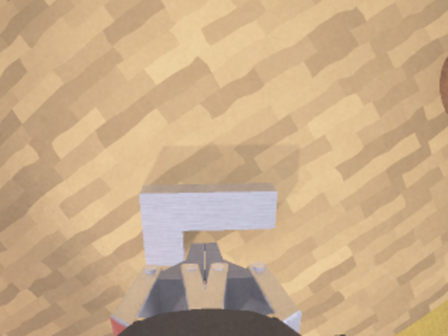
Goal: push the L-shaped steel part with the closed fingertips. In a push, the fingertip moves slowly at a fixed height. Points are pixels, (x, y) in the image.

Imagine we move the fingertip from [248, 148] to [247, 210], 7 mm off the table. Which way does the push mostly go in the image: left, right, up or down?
down

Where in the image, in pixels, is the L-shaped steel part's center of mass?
[197, 215]

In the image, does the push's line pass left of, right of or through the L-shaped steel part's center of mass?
Right of it

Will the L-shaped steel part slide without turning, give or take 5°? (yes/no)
no
